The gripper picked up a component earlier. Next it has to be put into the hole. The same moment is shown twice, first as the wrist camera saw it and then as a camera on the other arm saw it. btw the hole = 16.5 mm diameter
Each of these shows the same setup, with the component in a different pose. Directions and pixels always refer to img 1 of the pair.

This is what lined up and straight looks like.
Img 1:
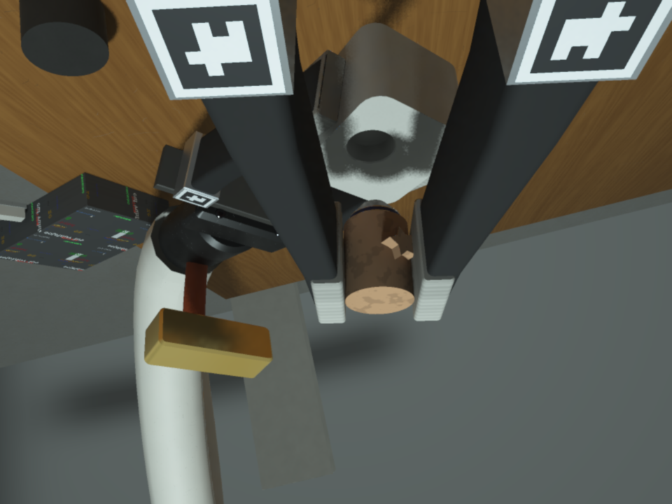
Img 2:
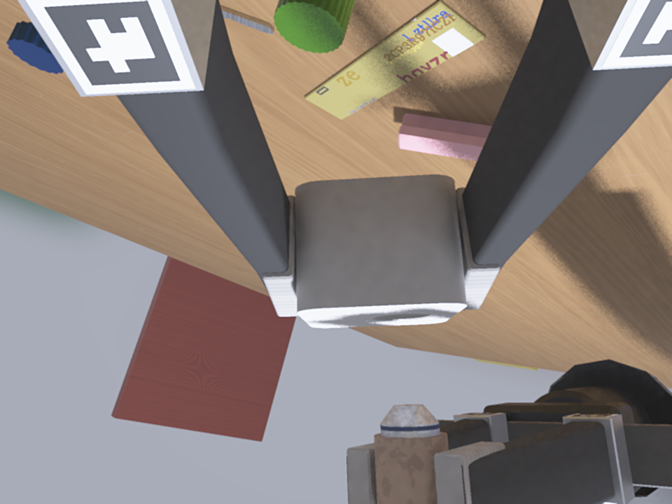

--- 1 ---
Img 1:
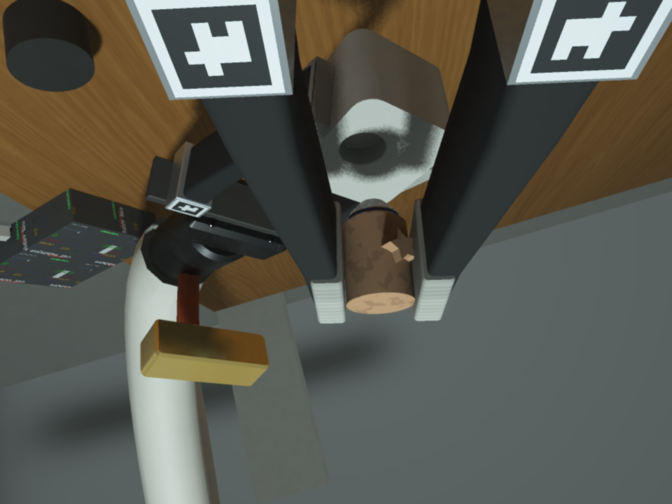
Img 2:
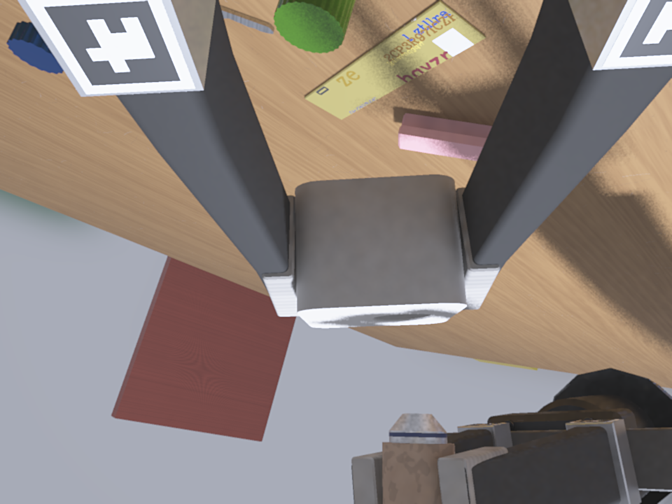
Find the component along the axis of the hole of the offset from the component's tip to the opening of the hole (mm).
27 mm

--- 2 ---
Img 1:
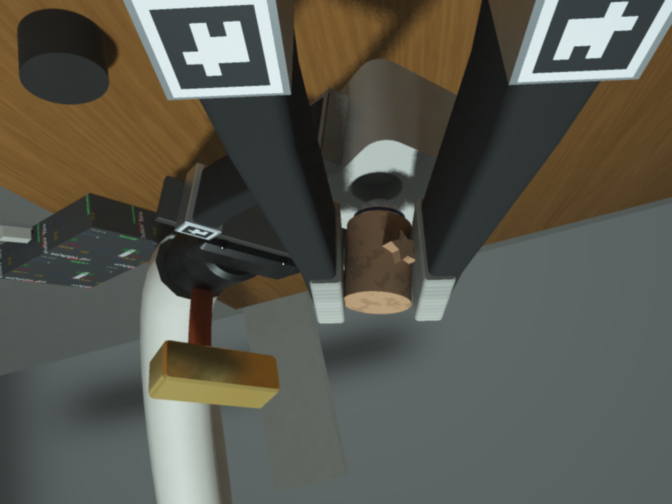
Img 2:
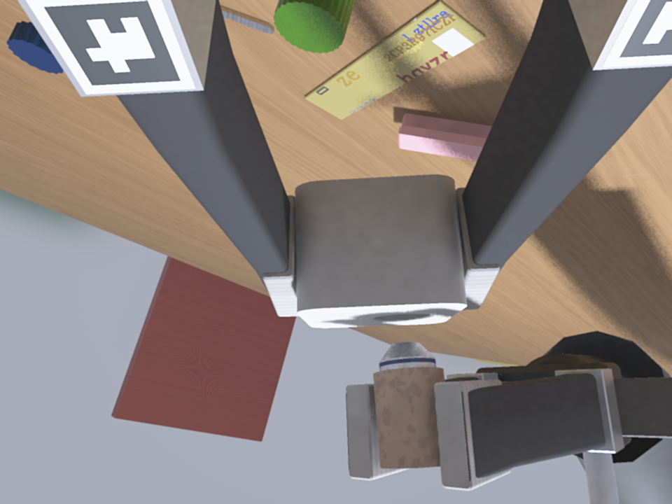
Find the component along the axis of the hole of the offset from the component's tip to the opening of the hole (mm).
8 mm

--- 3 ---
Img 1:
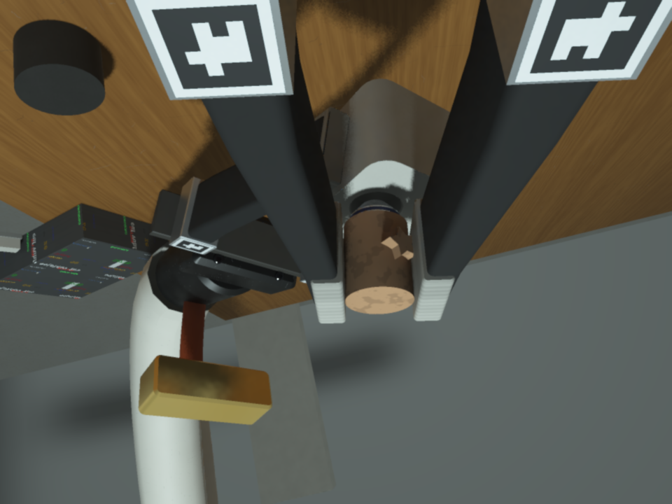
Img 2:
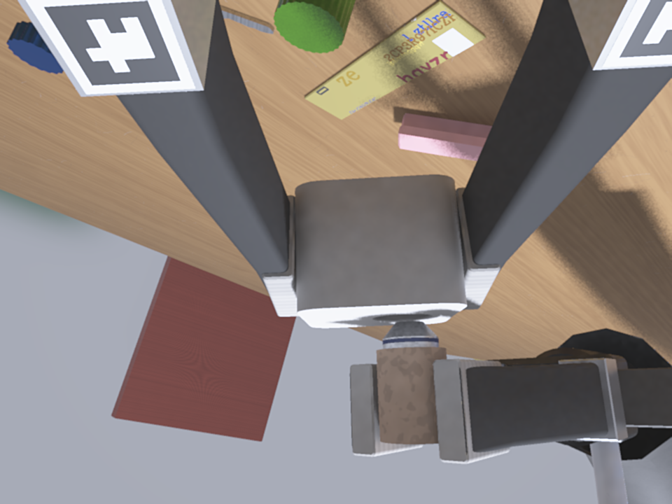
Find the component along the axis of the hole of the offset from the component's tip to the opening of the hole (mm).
1 mm

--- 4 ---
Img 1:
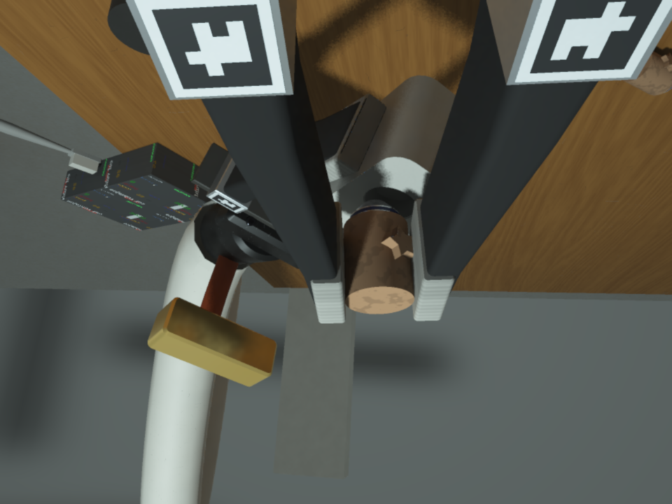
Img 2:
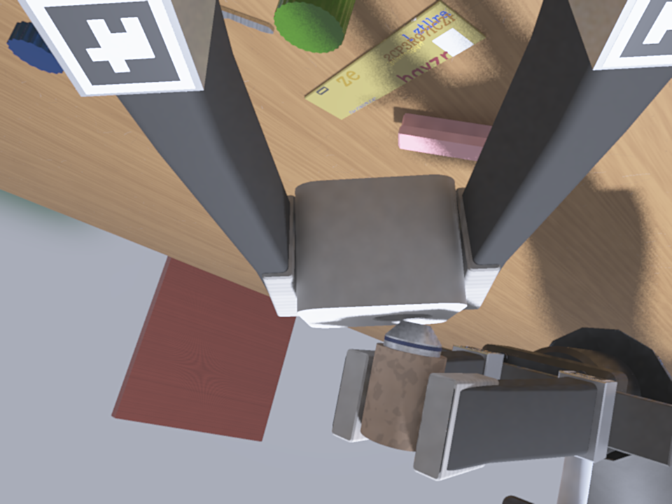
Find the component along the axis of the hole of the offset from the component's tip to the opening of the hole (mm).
2 mm

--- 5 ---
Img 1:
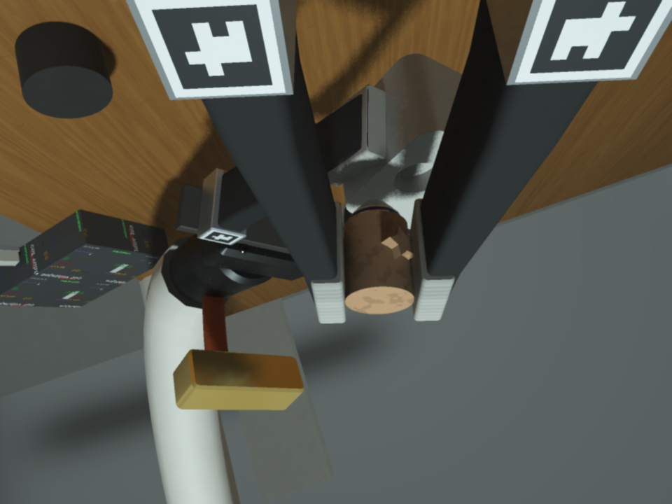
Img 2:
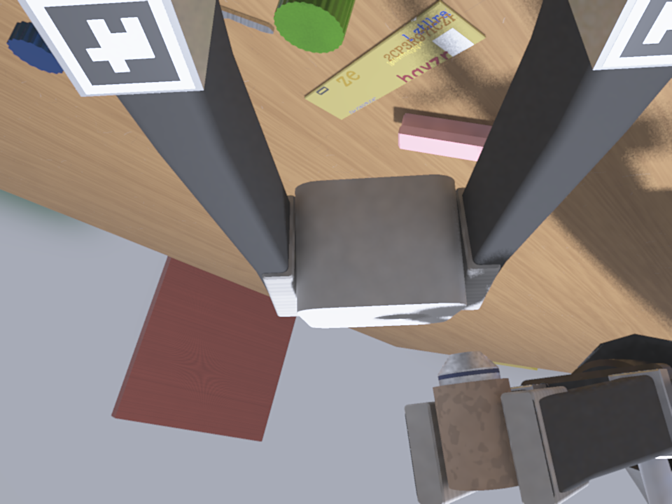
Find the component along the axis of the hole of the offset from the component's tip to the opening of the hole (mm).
11 mm
